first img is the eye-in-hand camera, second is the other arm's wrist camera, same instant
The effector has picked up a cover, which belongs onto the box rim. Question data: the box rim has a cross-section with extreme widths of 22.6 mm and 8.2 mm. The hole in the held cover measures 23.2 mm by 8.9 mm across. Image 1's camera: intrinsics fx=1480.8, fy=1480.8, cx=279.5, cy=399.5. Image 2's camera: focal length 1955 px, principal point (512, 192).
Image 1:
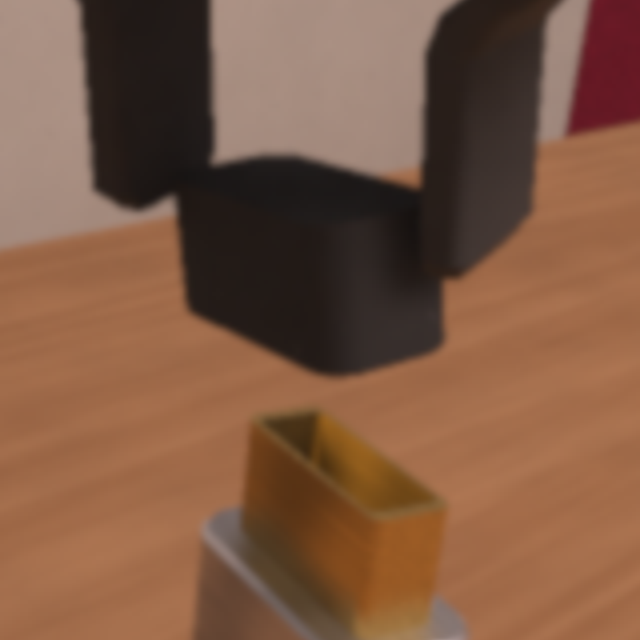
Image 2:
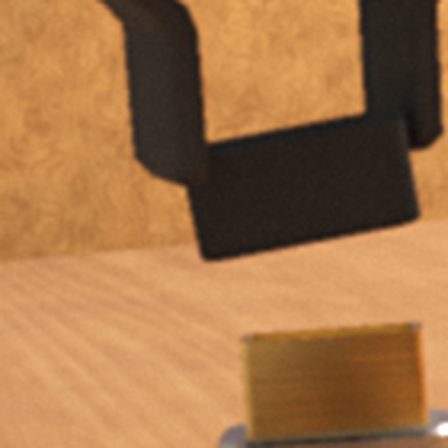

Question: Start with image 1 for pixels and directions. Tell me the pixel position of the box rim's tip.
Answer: (345, 458)
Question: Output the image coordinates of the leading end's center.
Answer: (308, 326)
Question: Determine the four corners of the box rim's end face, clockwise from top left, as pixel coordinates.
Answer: (245, 415), (318, 404), (454, 506), (376, 522)
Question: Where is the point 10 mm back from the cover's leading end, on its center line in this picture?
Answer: (300, 214)
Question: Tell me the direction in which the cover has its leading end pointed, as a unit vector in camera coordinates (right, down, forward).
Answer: [0.08, 0.93, 0.36]
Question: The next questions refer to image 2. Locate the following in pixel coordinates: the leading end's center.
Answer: (312, 233)
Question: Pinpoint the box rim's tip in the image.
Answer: (331, 332)
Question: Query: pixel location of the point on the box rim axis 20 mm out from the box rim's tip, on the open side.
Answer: (320, 172)
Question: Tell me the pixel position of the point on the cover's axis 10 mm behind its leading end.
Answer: (295, 154)
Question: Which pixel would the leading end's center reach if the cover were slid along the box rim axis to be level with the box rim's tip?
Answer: (319, 338)
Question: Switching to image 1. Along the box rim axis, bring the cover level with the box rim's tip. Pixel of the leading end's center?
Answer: (292, 459)
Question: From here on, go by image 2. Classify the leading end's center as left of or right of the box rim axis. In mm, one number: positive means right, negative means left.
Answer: -2
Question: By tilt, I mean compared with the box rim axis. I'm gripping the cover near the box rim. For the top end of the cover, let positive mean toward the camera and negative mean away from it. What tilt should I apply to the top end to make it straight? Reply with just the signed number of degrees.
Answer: -7.5
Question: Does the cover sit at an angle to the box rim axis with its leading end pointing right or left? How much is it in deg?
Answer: Right, 7.3°
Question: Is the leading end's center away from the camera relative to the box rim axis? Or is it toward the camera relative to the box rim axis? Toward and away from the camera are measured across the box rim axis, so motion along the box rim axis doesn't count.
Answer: Toward
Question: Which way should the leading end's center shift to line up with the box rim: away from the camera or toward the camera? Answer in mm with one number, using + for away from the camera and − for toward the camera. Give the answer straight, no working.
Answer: +5
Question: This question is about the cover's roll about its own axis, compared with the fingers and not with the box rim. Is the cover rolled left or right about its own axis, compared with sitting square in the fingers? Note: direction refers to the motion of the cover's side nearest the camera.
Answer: Left
